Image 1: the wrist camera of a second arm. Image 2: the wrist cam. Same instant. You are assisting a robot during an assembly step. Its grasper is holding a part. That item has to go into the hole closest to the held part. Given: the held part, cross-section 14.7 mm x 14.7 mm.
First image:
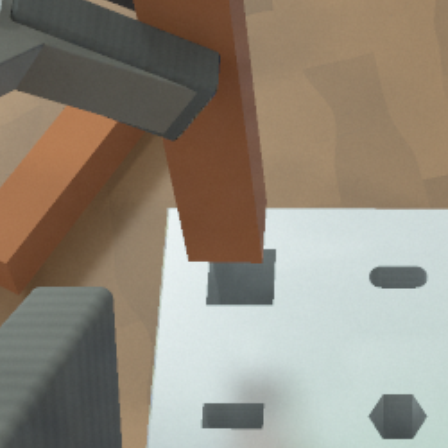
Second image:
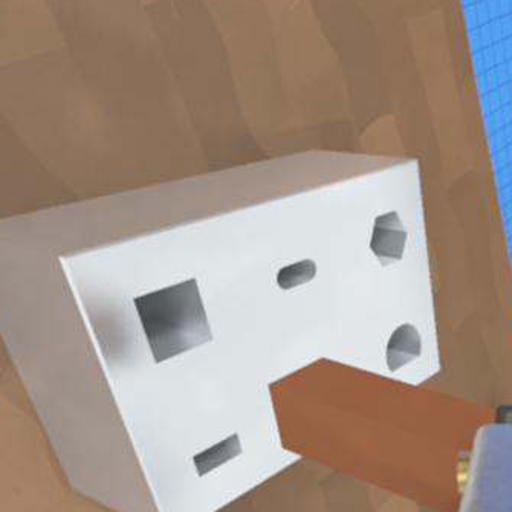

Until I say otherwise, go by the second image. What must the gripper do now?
Move the part 9 mm up in the image and 8 mm toward the camera. Then push it straight in.
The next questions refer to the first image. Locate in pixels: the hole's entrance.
x=241, y=276
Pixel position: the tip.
x=227, y=230
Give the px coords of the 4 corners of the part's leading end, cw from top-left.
x=193, y=199, x=266, y=200, x=262, y=263, x=188, y=261
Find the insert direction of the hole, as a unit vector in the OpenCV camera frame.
[0.00, 0.47, 0.88]
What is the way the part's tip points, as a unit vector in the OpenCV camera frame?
[-0.01, 0.45, 0.89]
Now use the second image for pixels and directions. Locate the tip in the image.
x=302, y=402
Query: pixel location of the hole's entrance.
x=175, y=320
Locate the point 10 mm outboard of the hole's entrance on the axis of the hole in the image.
x=204, y=328
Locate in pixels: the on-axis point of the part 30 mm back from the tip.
x=416, y=442
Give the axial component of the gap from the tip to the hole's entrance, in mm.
35 mm
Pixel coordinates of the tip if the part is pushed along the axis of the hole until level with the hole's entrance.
x=195, y=367
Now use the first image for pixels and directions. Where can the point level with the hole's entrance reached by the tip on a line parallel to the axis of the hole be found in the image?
x=243, y=321
